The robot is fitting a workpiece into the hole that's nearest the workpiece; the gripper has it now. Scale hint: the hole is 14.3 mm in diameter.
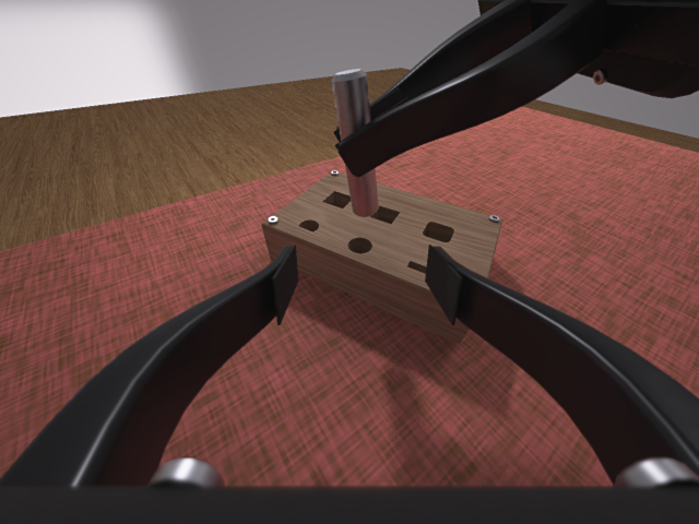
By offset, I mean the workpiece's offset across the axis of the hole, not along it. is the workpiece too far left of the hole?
no
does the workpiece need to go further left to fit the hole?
yes
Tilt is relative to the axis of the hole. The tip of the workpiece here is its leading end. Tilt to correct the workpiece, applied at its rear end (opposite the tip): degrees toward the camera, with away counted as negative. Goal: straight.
3°
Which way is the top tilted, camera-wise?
Away from the camera.
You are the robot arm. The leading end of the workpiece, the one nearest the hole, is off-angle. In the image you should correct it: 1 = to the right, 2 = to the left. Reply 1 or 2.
2
